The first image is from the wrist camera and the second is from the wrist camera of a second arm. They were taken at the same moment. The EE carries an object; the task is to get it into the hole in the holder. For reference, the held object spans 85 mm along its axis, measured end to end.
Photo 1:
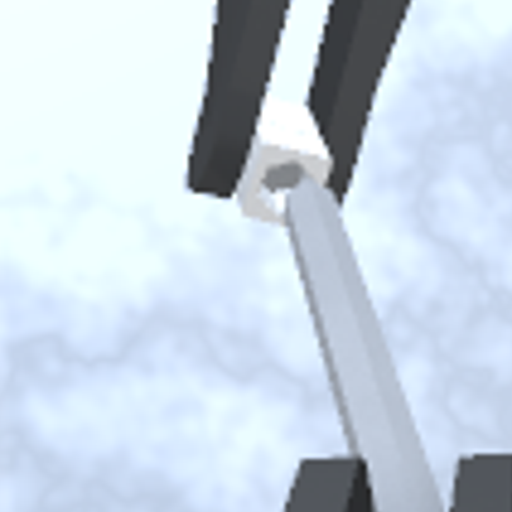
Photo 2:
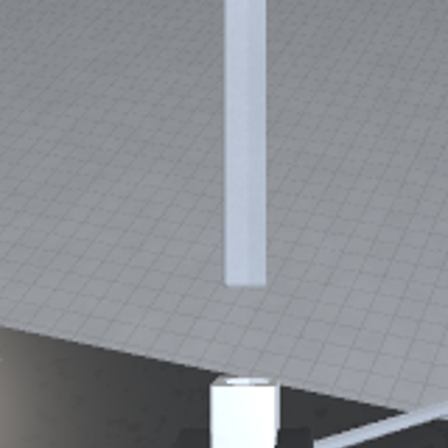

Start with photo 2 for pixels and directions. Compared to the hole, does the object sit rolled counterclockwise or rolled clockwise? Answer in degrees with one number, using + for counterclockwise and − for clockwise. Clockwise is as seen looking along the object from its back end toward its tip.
16
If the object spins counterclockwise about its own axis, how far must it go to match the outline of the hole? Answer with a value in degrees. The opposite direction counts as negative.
-16
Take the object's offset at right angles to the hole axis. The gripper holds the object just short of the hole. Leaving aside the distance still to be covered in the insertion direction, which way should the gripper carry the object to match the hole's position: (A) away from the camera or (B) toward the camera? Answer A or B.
A
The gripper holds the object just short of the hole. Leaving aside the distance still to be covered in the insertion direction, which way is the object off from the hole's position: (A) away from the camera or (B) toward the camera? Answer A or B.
B
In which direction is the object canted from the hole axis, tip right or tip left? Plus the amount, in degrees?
0°
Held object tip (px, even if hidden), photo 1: [307, 203]
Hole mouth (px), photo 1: [287, 187]
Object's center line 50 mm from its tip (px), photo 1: [367, 391]
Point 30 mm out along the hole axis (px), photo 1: [318, 273]
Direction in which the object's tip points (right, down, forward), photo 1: [-0.27, -0.32, 0.91]
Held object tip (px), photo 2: [244, 286]
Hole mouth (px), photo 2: [246, 381]
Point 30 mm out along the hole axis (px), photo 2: [245, 176]
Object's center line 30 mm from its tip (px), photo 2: [244, 79]
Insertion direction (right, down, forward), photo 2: [0.00, 1.00, 0.03]
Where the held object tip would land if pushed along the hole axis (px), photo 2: [244, 384]
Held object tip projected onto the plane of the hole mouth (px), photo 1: [293, 167]
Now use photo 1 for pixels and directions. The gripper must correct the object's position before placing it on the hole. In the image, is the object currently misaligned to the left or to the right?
To the right
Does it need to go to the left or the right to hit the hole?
left
